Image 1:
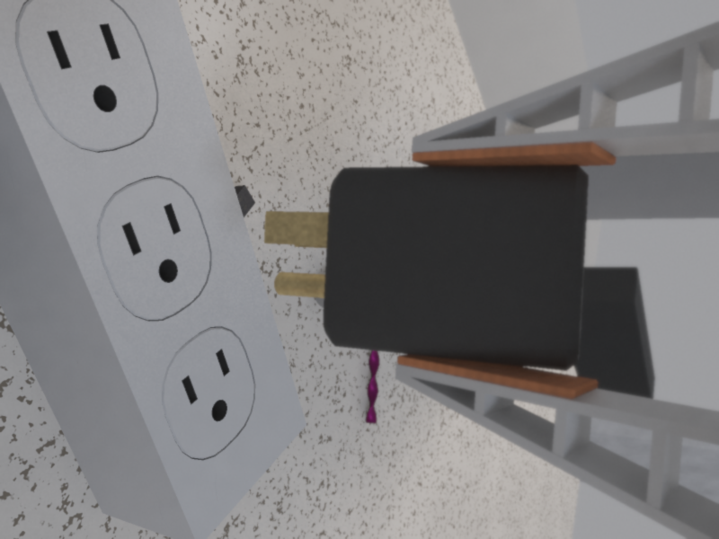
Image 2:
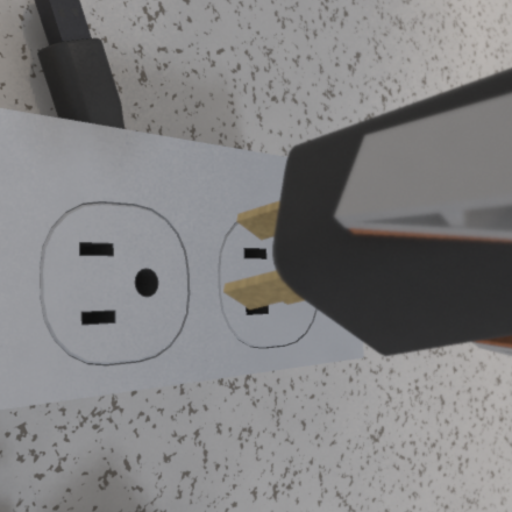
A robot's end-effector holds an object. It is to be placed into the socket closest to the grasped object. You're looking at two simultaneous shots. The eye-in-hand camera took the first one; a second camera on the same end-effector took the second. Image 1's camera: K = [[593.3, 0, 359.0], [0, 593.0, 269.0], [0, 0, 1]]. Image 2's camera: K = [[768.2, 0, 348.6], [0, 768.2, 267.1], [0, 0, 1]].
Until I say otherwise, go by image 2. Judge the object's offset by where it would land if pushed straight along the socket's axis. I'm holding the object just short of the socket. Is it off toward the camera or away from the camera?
It's off away from the camera.

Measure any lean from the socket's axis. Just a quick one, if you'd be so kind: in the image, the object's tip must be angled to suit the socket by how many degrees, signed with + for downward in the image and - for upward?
-8.2°

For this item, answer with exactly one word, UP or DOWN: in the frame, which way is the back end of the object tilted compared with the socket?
UP

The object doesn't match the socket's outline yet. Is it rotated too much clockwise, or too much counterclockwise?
It's rotated too much clockwise.

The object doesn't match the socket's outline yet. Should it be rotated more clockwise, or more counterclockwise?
It should be rotated more counterclockwise.

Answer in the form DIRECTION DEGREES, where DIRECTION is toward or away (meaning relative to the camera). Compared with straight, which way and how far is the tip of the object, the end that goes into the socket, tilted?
toward 7.1
